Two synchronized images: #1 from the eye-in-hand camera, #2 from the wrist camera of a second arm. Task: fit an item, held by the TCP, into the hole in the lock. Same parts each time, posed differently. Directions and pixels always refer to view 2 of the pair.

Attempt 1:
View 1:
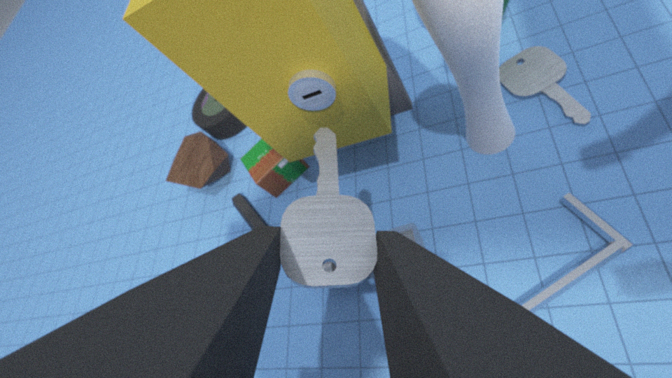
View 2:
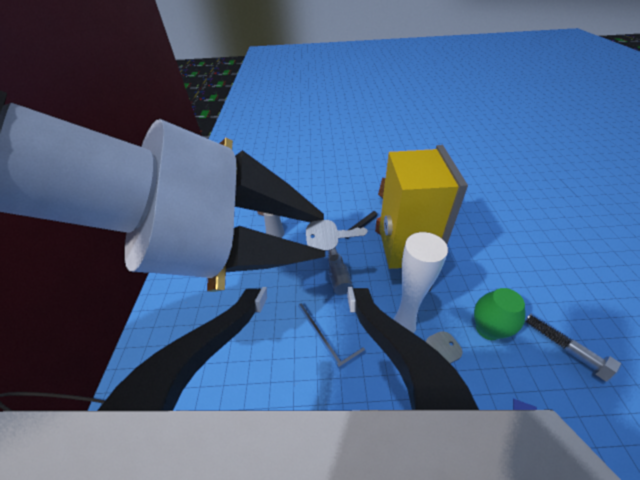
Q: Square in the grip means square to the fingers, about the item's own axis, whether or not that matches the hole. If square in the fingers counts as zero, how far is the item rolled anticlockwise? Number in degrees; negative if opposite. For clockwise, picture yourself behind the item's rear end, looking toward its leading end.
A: 0
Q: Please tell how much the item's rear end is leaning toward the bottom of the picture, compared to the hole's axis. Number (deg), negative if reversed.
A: 3
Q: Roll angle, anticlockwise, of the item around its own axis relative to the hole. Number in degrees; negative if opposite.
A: -29
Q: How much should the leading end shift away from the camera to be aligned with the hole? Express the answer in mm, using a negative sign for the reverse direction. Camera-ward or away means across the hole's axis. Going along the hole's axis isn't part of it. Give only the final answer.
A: 3.7
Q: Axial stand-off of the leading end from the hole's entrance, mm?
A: 17.8 mm

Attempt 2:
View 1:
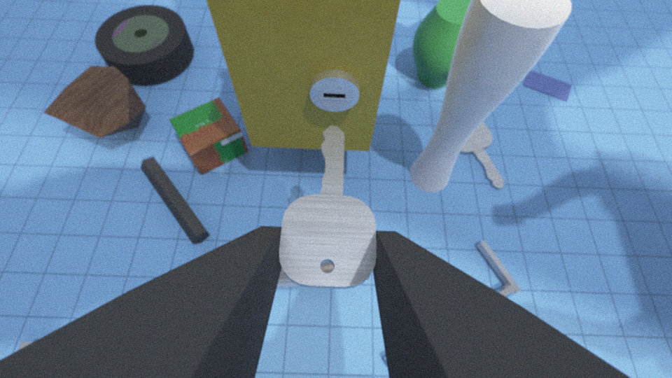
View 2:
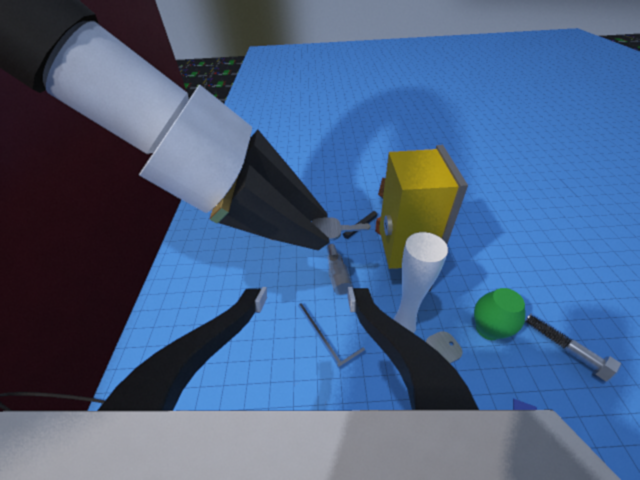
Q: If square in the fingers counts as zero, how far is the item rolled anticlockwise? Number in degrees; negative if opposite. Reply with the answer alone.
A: 0
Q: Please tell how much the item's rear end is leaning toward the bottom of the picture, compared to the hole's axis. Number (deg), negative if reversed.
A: 0
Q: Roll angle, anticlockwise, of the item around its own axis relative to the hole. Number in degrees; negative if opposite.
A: 0
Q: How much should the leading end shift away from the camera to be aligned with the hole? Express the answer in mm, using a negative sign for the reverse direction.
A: 0.0
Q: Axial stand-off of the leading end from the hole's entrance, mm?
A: 14.2 mm

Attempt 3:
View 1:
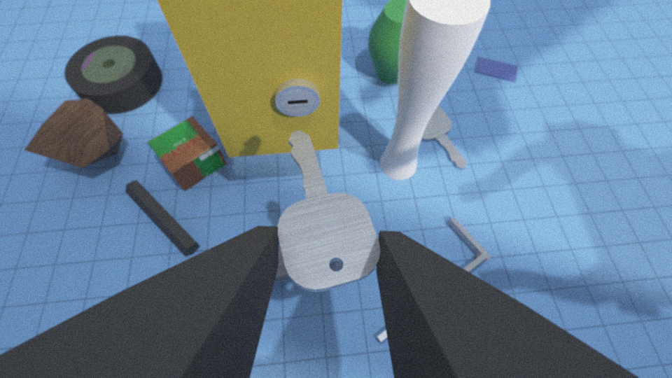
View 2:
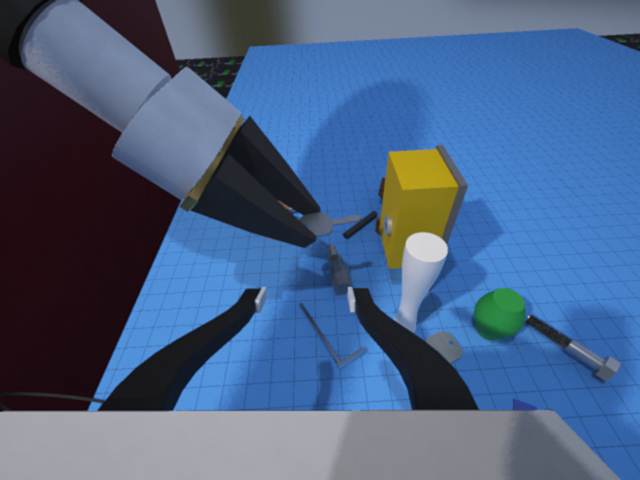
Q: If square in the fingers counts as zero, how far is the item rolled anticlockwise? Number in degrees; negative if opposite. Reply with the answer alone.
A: 0
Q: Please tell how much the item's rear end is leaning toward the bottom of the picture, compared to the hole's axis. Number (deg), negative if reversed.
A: 6
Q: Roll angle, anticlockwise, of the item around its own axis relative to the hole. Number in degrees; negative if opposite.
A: -1
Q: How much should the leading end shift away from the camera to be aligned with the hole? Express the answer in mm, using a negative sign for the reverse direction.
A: 6.6
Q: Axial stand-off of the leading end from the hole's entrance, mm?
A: 23.3 mm

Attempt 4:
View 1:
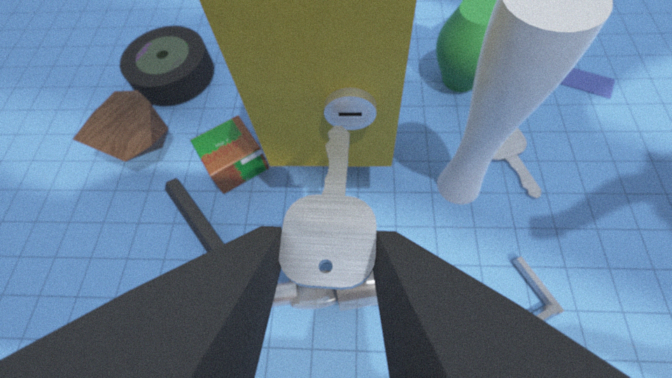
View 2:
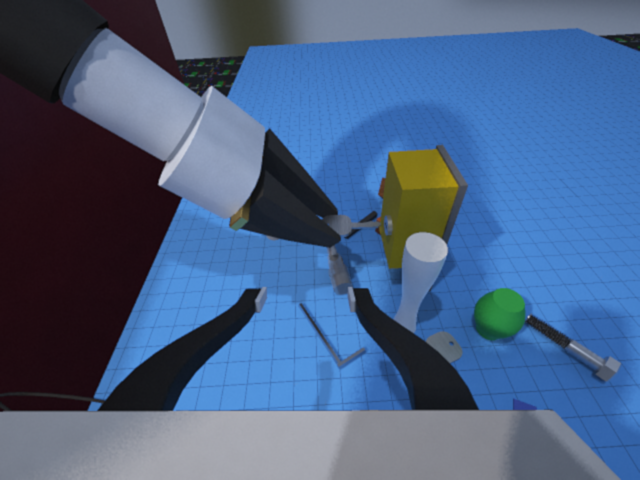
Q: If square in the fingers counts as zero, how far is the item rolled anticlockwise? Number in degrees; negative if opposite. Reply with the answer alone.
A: 6
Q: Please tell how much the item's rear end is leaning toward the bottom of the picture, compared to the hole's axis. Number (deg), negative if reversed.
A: -1
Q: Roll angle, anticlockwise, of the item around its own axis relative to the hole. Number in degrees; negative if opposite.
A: 0
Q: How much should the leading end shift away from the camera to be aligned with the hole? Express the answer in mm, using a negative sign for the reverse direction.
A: -4.0
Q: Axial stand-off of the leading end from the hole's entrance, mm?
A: 4.1 mm

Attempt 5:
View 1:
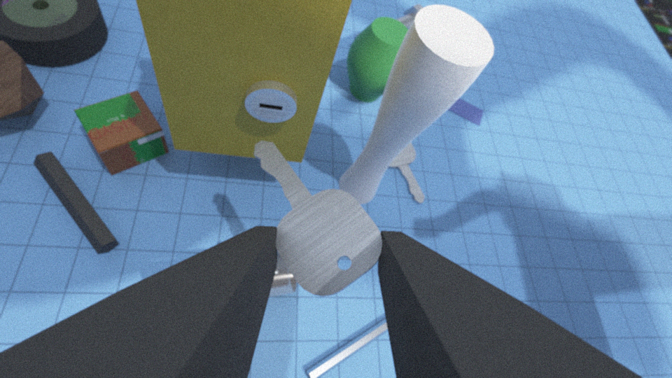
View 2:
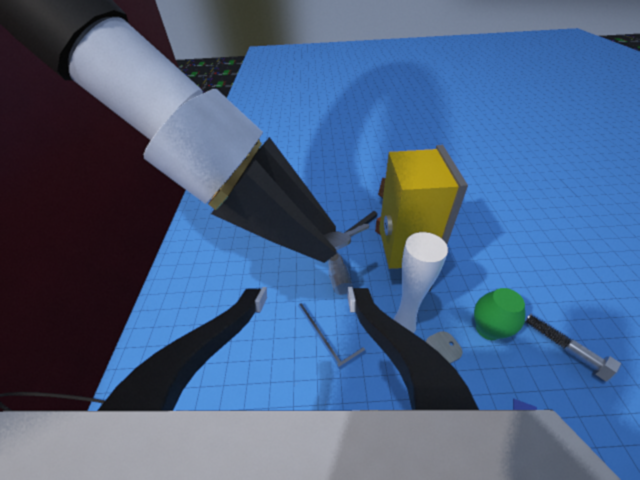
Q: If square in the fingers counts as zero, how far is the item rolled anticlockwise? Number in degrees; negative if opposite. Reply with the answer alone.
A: 9
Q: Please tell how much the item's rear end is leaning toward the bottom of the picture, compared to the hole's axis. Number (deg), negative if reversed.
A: 17
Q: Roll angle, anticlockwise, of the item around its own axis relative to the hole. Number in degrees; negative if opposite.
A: 22
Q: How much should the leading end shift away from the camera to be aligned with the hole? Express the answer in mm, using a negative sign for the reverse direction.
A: -2.7
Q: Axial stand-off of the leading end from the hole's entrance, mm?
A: 15.4 mm
